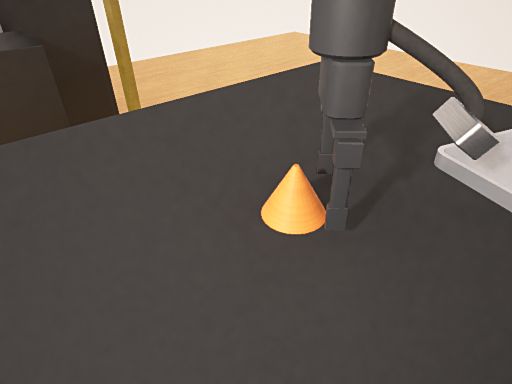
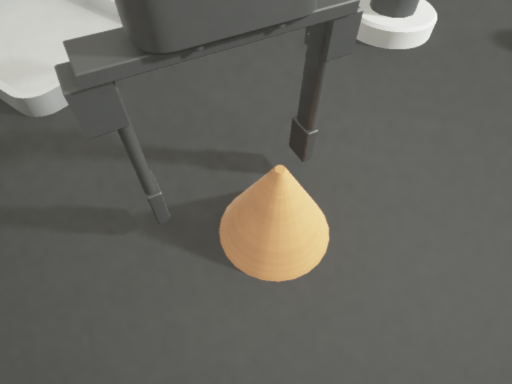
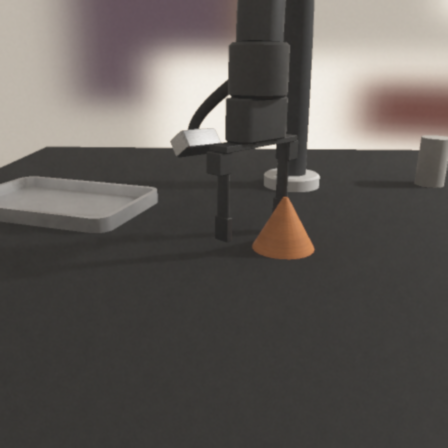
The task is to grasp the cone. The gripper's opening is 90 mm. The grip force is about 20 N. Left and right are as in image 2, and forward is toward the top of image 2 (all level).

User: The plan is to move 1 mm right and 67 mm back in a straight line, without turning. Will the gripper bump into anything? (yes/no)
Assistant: yes
